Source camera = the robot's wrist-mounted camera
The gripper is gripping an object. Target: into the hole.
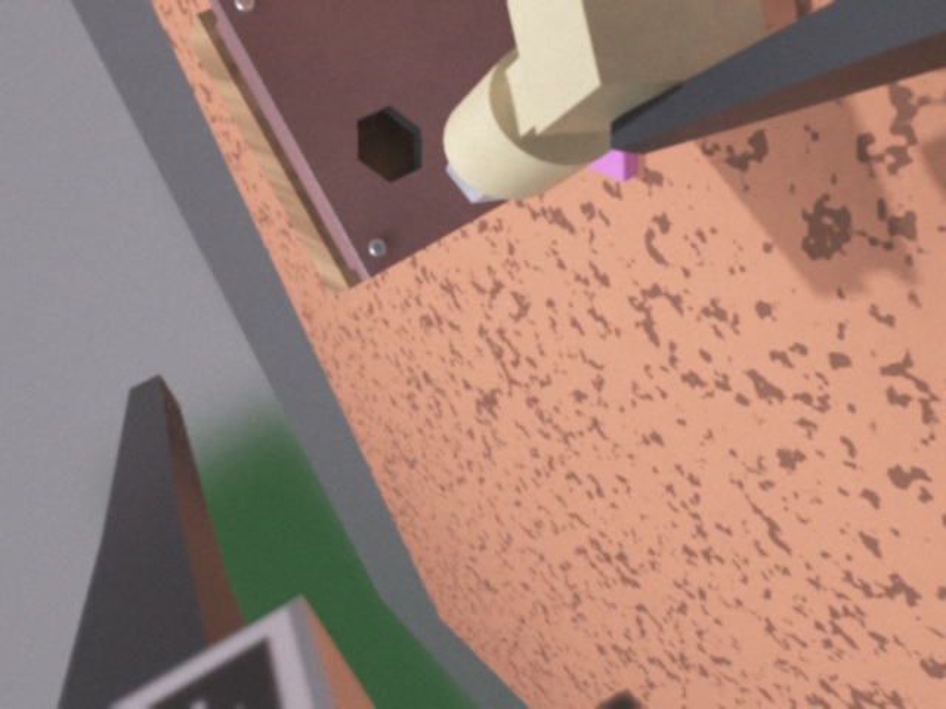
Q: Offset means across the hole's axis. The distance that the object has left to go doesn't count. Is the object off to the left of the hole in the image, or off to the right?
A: It's off to the right.

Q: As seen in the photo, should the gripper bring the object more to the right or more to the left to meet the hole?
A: It should bring it more to the left.

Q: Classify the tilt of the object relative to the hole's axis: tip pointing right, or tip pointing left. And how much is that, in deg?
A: 3 deg right

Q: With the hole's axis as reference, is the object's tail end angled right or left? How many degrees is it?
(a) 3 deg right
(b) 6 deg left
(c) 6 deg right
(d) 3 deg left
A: d

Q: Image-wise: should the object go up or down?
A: Up

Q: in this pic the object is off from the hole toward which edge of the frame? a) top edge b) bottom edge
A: b

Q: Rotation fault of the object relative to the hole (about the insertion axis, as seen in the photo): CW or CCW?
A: CW

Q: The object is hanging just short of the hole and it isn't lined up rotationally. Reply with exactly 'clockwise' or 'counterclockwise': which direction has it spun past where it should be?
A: clockwise

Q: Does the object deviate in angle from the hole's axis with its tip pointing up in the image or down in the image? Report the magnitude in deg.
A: 5 deg down

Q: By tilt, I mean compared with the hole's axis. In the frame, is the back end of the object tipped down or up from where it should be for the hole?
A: up
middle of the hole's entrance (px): [390, 144]
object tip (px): [481, 168]
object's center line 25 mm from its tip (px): [535, 124]
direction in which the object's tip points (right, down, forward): [-0.40, 0.10, 0.91]
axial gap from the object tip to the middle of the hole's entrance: 19.8 mm
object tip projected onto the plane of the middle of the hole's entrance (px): [444, 188]
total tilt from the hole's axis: 5 deg
